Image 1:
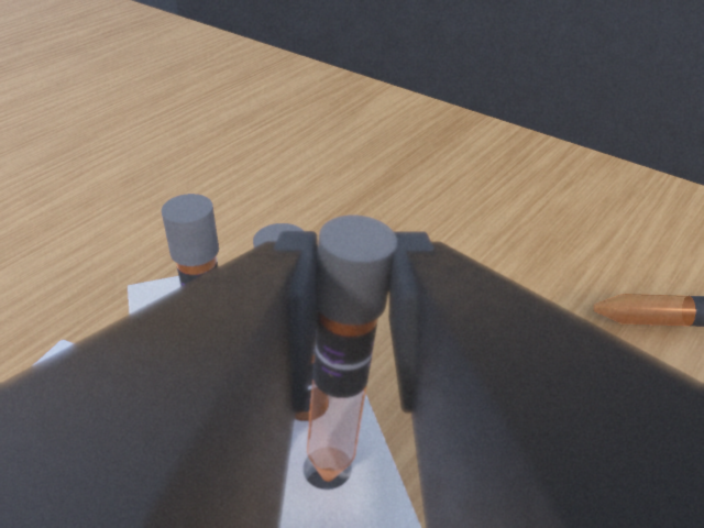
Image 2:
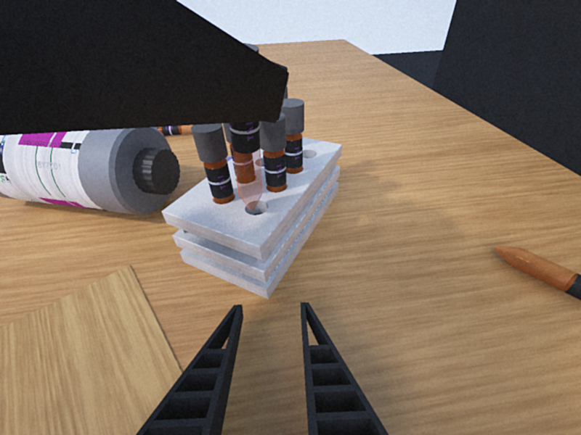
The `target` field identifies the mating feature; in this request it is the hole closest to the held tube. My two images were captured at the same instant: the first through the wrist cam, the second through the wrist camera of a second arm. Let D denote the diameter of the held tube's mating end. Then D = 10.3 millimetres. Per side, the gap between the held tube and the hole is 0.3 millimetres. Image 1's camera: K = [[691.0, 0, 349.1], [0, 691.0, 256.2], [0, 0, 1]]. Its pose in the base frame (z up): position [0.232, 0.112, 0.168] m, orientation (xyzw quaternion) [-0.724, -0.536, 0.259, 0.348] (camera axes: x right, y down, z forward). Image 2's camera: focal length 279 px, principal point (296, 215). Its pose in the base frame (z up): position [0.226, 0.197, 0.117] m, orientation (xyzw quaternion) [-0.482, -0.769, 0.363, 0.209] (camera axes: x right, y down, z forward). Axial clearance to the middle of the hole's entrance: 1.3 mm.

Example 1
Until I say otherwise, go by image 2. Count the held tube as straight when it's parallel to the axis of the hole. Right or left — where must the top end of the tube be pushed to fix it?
It must be pushed to the left.
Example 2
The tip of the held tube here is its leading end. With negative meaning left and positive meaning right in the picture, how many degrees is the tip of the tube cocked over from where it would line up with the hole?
-3°
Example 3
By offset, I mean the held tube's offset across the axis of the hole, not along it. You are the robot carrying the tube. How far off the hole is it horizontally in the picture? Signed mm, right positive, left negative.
-2 mm
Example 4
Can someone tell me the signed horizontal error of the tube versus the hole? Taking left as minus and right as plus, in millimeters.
-2 mm
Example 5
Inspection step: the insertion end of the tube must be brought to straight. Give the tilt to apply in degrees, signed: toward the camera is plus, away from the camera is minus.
4°
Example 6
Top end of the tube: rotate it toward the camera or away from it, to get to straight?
Away
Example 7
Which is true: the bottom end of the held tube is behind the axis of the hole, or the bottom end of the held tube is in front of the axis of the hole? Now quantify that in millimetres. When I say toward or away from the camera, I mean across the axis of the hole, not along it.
in front, 2 mm
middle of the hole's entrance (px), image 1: (327, 467)
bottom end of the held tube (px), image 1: (328, 475)
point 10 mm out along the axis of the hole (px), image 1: (326, 439)
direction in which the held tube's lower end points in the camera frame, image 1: [-0.09, 0.78, 0.62]
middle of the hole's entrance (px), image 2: (256, 207)
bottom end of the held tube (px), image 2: (251, 208)
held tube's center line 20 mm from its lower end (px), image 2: (248, 172)
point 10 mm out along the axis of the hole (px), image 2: (253, 189)
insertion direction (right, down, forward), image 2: [0.03, 0.76, 0.65]
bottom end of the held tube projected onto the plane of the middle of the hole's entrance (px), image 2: (252, 210)
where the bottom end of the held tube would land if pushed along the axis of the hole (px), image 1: (328, 479)
